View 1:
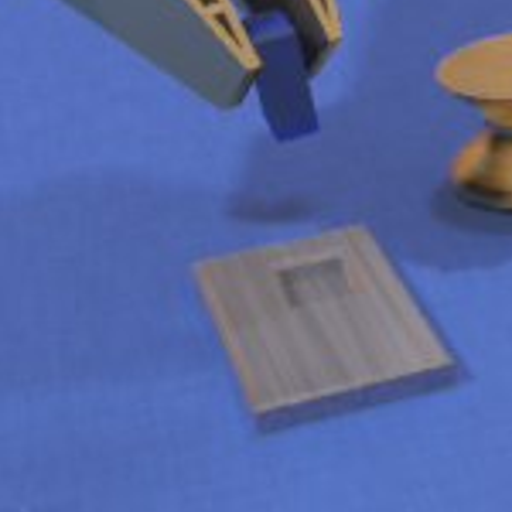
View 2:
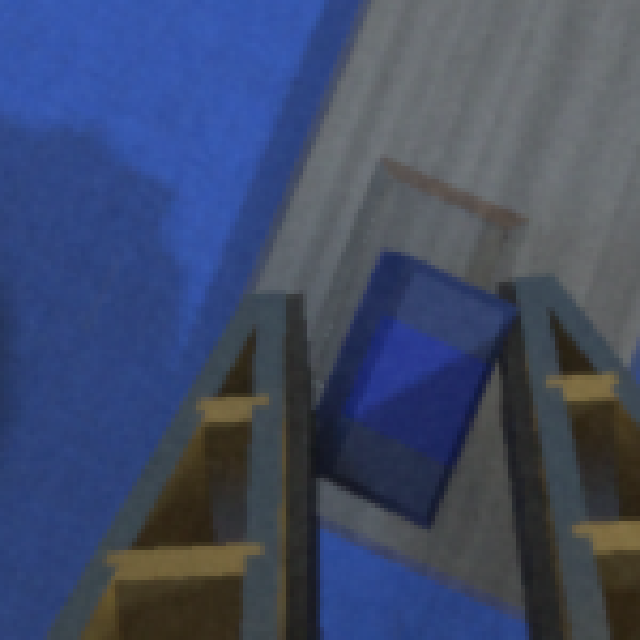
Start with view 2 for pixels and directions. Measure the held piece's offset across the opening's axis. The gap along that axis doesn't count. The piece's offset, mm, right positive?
-2.5 mm
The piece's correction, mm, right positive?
2.5 mm
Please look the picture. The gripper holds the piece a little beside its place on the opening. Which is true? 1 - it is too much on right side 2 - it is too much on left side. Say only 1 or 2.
2
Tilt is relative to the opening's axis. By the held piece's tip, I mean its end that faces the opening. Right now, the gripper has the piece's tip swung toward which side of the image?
Left
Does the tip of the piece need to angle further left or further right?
Further right
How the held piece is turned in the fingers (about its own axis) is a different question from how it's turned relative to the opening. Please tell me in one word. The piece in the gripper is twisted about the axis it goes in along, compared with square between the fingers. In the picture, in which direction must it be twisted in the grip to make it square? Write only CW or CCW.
CCW
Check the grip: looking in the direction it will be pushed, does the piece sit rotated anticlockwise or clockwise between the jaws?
It sits rotated clockwise between the jaws.
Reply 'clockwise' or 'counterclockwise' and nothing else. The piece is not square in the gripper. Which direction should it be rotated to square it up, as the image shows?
counterclockwise
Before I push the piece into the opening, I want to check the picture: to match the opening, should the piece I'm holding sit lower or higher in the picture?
higher
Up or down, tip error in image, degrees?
Up 3°
